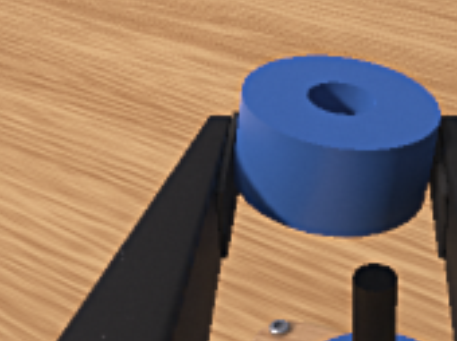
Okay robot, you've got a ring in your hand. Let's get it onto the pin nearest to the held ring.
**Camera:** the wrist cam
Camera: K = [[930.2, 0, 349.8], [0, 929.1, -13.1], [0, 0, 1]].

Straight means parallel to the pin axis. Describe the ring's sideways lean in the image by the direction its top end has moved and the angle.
Right, 8°

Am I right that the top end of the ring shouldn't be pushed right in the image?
Yes

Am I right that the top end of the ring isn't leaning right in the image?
No

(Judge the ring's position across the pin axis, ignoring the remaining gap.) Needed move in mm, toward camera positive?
2.6 mm

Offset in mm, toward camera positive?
-2.6 mm

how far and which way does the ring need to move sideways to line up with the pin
9.8 mm right
